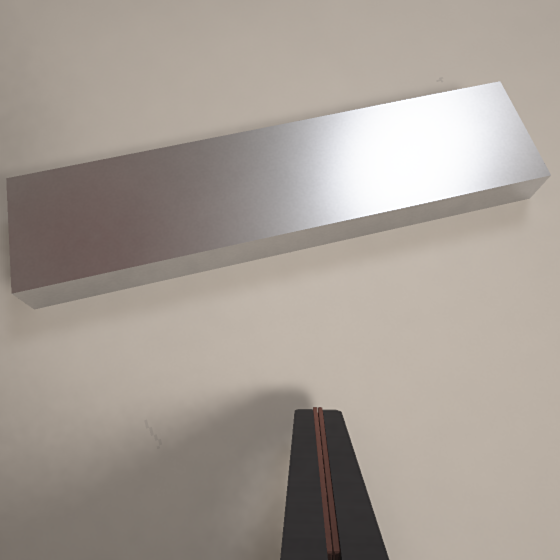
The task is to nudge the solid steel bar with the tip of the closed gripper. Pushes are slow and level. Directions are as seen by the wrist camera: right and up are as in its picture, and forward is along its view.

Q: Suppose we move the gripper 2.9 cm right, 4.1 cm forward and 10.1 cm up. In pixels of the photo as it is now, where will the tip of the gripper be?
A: (392, 84)

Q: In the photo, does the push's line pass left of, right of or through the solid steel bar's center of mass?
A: Right of it

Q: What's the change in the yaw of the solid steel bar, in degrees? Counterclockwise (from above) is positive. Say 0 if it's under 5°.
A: 31
